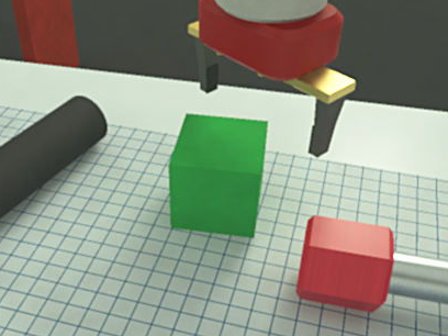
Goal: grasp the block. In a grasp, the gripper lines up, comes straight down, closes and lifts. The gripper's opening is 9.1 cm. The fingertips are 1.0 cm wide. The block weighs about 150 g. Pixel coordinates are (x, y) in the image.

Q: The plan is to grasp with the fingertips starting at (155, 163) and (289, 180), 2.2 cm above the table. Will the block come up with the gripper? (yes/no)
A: yes
